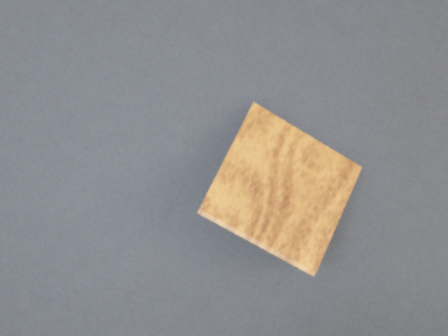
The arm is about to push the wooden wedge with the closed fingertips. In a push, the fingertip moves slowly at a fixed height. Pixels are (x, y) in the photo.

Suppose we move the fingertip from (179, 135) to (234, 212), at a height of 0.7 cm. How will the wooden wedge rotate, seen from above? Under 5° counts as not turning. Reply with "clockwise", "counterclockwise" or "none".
counterclockwise
